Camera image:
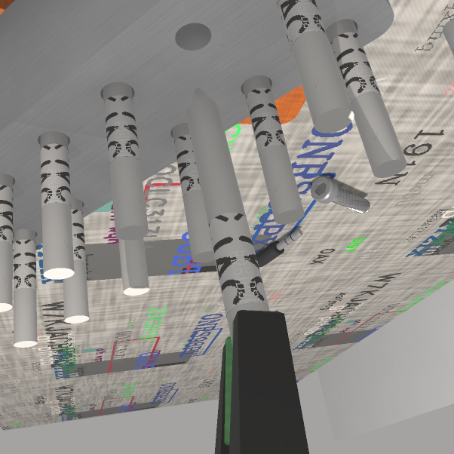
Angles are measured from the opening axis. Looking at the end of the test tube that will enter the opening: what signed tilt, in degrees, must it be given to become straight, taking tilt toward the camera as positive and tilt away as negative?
8°

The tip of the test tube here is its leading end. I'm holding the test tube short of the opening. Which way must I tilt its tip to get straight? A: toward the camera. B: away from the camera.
A

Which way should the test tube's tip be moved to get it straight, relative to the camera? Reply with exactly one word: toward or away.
toward

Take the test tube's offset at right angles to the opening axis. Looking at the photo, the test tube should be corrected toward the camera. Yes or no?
Yes

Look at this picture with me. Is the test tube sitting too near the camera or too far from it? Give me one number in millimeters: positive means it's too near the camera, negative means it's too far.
-1.7 mm

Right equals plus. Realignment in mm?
1.8 mm
